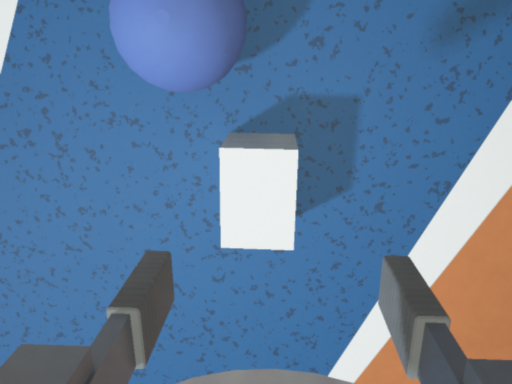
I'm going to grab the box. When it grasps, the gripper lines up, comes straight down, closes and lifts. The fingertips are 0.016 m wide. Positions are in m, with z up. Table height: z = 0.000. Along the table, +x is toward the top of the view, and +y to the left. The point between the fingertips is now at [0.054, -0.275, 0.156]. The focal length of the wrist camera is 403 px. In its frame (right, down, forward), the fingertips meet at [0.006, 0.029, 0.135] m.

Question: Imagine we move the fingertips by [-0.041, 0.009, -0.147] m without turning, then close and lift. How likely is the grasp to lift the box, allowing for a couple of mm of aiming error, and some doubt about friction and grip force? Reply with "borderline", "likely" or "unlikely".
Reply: likely

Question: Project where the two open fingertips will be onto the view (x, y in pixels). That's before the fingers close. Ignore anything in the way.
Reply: [214, 220] and [311, 221]

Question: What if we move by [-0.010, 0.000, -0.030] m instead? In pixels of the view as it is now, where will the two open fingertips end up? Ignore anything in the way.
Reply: [192, 259] and [360, 263]

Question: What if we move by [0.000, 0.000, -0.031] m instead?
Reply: [192, 237] and [362, 240]
